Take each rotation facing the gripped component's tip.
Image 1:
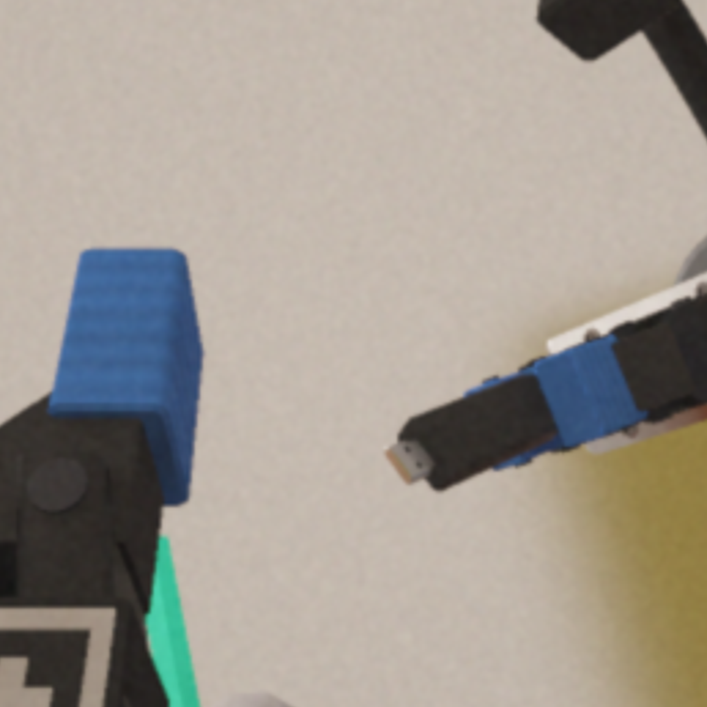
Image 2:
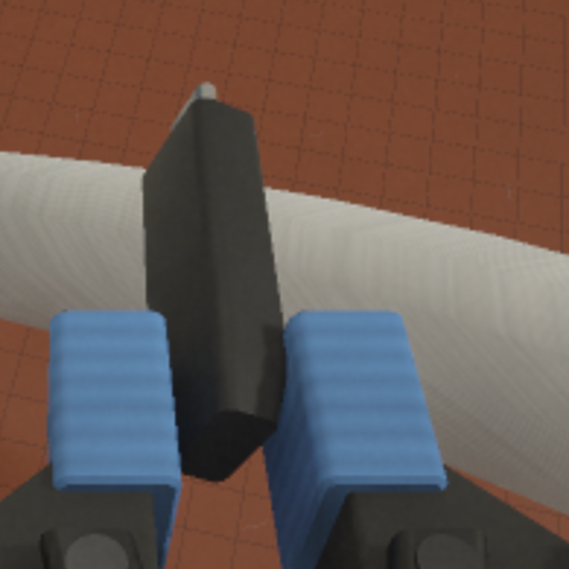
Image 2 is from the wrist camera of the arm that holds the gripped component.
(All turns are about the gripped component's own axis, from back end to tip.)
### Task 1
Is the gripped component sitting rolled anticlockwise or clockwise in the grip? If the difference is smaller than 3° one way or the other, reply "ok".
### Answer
Anticlockwise

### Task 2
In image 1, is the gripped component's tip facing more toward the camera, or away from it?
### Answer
Toward
